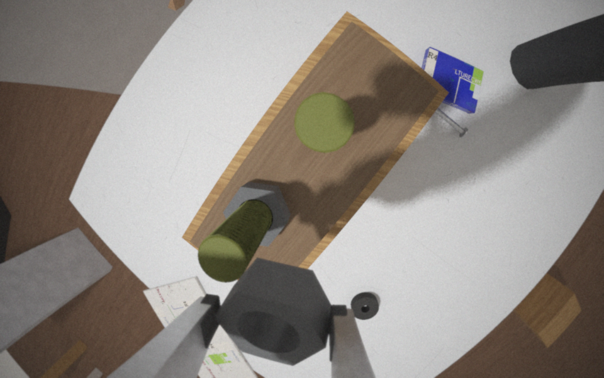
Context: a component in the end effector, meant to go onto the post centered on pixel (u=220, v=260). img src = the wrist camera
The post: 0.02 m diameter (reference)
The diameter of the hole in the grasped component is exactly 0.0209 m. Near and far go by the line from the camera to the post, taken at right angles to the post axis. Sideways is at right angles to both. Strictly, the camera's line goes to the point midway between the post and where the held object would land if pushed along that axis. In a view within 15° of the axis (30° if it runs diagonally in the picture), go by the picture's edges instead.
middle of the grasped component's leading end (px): (282, 297)
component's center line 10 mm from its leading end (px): (274, 317)
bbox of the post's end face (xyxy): [198, 237, 244, 282]
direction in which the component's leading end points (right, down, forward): [0.22, -0.39, 0.89]
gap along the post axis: 5.0 mm
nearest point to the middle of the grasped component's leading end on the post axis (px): (216, 266)
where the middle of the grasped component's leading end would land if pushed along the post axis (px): (284, 290)
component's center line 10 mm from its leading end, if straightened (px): (278, 313)
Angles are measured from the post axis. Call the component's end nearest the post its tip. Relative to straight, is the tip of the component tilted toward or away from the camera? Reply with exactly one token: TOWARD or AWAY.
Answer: TOWARD
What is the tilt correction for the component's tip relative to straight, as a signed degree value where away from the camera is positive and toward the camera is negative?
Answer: +15°
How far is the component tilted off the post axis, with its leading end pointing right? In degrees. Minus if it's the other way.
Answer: 3
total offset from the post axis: 25.7 mm
